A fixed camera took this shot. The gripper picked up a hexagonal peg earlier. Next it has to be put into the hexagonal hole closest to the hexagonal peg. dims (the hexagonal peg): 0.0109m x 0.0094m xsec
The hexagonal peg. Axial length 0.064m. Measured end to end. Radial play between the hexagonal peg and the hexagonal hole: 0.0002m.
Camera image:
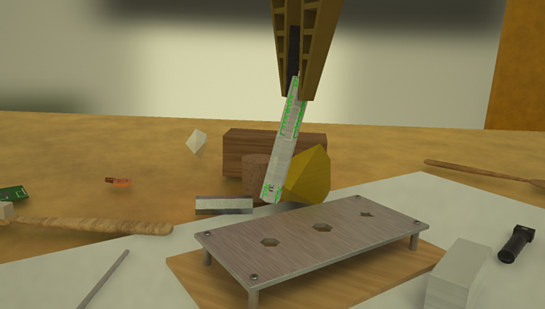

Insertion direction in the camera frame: [-0.04, 0.97, 0.25]
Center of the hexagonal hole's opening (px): [270, 242]
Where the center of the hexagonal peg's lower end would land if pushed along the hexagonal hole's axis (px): [267, 245]
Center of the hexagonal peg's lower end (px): [269, 199]
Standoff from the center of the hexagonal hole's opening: 26.1 mm
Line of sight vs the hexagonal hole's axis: 63 degrees
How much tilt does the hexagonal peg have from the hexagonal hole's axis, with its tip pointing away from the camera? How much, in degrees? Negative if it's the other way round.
-1
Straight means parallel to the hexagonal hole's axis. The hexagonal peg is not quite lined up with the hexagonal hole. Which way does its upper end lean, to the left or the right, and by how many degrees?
To the right, 13°
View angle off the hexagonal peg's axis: 70 degrees
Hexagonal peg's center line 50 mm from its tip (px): [295, 106]
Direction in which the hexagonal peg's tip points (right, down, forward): [-0.26, 0.94, 0.23]
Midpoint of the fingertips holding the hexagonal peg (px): [297, 98]
